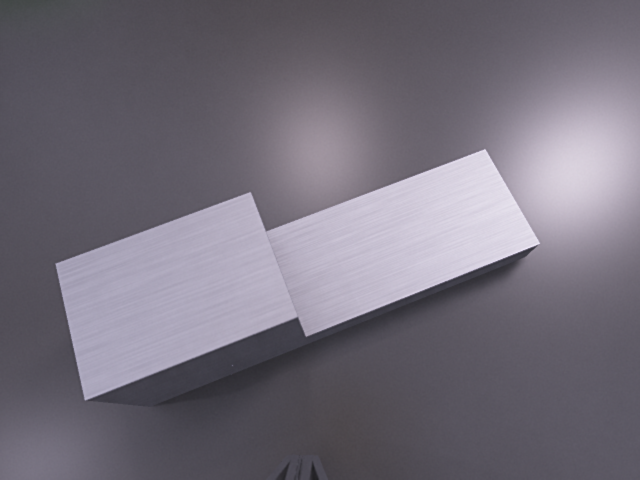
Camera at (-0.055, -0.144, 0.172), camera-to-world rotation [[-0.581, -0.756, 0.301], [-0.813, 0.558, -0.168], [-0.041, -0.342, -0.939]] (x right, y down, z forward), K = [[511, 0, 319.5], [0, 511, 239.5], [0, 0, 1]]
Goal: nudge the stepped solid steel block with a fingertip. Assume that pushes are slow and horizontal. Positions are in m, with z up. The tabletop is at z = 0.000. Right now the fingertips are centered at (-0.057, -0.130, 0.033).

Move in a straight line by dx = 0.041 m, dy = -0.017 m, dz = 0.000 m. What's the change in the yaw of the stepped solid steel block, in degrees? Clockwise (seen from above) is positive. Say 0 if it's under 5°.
0

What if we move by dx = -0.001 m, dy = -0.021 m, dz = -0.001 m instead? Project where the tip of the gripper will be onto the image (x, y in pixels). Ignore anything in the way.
(370, 419)

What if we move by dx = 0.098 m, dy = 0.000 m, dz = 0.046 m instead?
(36, 92)

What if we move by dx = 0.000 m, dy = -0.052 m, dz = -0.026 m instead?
(443, 358)

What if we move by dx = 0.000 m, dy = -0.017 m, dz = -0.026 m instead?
(355, 426)
